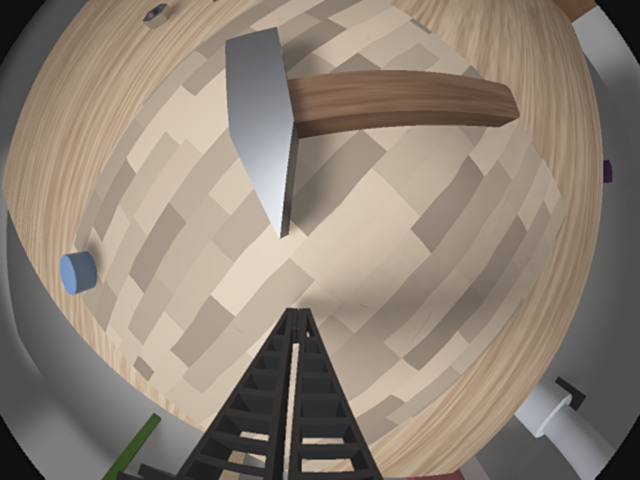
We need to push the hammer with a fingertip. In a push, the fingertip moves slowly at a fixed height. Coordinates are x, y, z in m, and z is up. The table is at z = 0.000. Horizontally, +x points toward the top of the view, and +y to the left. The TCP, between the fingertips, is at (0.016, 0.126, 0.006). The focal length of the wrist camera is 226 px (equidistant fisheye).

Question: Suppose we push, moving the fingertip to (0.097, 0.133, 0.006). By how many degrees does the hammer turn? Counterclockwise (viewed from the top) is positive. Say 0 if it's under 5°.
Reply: 0

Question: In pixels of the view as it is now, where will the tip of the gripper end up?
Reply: (282, 167)

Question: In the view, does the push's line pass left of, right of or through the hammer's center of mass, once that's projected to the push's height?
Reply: Through it
